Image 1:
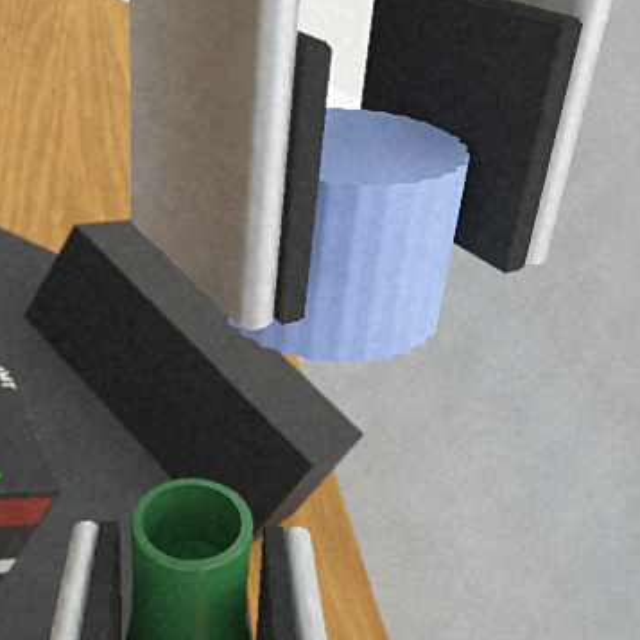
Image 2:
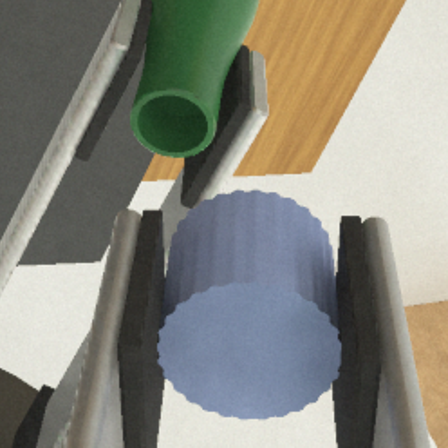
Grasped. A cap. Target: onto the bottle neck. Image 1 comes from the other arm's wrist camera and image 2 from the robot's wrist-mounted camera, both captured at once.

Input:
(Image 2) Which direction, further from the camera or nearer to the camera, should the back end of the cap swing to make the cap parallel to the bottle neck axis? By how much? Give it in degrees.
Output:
further, 4.9 degrees

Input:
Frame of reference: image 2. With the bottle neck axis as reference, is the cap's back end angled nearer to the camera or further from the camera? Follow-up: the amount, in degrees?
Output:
nearer, 4.9 degrees

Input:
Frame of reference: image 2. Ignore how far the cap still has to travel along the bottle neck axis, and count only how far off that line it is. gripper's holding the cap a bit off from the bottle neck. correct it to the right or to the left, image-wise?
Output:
to the left

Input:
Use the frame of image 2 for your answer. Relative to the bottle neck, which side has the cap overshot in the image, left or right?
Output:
Right
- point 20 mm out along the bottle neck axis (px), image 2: (151, 216)
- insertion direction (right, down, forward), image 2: [0.11, -0.50, 0.86]
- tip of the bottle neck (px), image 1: (191, 520)
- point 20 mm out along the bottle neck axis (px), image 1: (195, 375)
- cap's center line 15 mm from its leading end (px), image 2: (249, 346)
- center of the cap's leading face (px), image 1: (326, 304)
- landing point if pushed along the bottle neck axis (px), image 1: (303, 488)
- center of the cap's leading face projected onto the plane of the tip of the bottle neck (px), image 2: (261, 134)
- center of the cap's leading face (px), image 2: (250, 256)

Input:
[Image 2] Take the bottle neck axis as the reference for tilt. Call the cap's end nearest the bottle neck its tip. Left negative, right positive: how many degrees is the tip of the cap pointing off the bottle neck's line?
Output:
-2.3°

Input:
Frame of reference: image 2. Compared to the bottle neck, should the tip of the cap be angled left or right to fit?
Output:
Right.
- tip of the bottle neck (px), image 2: (172, 124)

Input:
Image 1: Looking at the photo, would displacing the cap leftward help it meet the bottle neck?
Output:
Yes

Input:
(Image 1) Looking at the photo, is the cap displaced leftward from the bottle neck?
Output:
No
